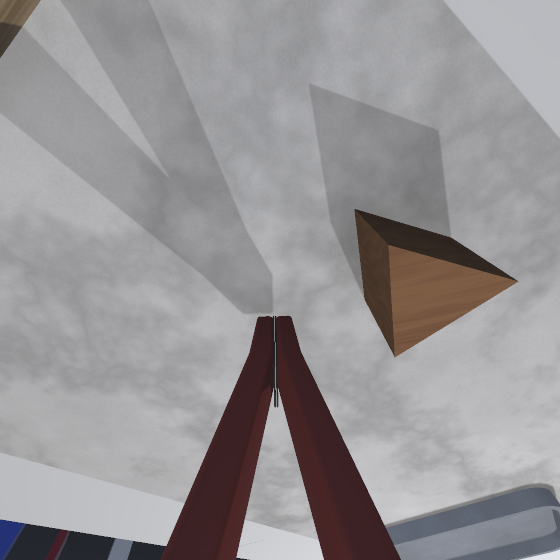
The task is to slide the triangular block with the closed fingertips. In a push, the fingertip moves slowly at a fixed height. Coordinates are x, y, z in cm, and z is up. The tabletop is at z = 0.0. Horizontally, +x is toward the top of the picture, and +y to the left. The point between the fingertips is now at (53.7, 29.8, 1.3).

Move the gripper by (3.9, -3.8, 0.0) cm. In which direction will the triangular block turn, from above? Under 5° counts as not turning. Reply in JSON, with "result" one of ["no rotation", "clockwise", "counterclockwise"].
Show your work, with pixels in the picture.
The push goes from (274, 336) to (382, 248).
In the picture, it goes mostly right.
The center of mass is at (408, 271). Projected to the push's height, it's at (403, 266).
The push's line passes above the center of mass.
Pushing right, above the center of mass, turns it clockwise.
Answer: {"result": "clockwise"}

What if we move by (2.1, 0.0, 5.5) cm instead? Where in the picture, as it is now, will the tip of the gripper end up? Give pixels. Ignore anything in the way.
(277, 428)

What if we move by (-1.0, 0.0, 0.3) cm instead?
(275, 358)
